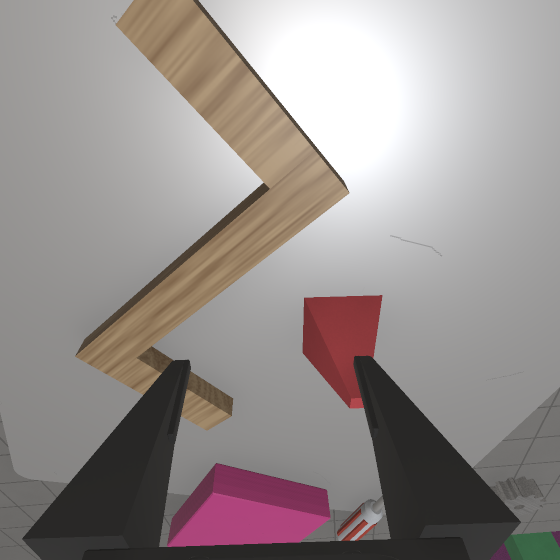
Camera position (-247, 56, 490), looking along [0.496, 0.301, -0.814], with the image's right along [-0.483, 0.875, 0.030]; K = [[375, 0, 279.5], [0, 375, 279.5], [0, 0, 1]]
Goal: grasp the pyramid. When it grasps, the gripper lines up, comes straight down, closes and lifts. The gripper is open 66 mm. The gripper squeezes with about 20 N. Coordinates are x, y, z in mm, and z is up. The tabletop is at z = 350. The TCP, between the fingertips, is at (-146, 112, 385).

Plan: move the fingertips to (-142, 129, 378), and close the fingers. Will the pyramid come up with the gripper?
Yes

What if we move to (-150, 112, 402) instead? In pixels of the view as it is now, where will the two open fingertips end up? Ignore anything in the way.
(186, 393) and (367, 388)

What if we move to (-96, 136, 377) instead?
(200, 426) and (330, 423)

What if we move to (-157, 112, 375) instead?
(203, 329) and (363, 326)

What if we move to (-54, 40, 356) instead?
(6, 386) and (132, 383)

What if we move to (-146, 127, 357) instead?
(229, 327) and (367, 324)

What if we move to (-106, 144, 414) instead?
(216, 499) and (373, 494)

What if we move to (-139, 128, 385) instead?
(219, 385) and (373, 381)
